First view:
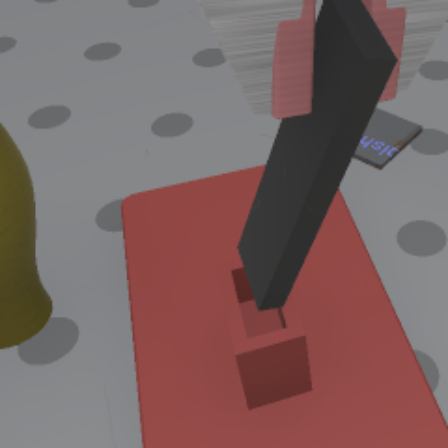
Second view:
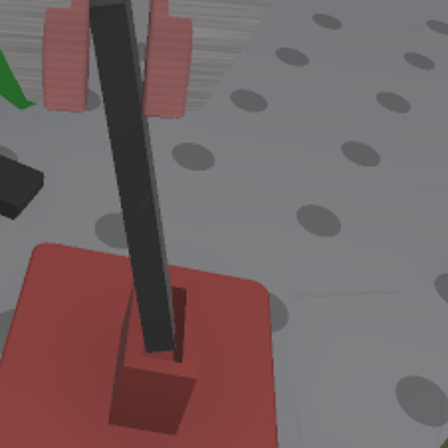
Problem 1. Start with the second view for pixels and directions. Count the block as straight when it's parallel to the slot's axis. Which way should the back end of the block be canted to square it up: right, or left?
It should be canted right.

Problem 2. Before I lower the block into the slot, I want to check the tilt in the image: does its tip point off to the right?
Yes

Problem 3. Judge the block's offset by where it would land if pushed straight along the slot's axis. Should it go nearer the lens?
No

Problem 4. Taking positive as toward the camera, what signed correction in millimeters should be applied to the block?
-3 mm

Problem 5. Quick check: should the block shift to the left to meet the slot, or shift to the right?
It should shift to the right.

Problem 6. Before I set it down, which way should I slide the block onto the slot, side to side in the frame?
Right

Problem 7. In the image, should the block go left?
No

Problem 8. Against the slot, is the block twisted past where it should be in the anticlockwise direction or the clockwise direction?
anticlockwise

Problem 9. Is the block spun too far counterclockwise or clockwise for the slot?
Counterclockwise

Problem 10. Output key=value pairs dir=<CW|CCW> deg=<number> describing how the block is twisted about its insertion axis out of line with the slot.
dir=CCW deg=5

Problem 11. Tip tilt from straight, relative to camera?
7° toward the camera.
